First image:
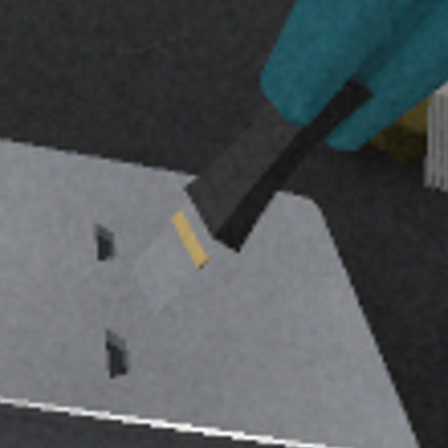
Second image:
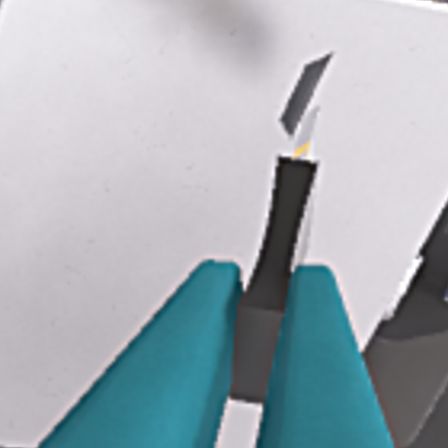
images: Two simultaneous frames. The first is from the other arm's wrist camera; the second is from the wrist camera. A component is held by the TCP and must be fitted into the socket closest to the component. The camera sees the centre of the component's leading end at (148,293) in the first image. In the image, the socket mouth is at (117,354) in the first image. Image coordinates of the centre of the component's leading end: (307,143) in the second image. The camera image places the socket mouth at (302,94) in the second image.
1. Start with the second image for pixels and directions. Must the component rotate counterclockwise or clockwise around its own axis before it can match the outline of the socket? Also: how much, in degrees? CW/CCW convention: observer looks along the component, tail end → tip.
Clockwise, 16°
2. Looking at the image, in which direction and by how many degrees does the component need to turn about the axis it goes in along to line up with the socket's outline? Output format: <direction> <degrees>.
clockwise 16
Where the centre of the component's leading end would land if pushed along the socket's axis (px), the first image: (132,355)
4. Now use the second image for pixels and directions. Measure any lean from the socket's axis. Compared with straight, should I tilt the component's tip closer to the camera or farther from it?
Closer to the camera.
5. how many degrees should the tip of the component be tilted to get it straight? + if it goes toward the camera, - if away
+17°
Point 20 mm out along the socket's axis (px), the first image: (148,230)
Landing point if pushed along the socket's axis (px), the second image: (286,94)
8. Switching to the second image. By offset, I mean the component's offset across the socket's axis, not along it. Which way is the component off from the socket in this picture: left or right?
left
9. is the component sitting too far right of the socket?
no
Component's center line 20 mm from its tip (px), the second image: (286,231)
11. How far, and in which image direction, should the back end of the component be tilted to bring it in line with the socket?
19° to the right
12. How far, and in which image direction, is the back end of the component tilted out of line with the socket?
19° to the left
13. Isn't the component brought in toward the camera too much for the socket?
Yes
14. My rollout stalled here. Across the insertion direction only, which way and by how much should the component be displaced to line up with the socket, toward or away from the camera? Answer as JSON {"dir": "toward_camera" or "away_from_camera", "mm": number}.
{"dir": "away_from_camera", "mm": 1.1}
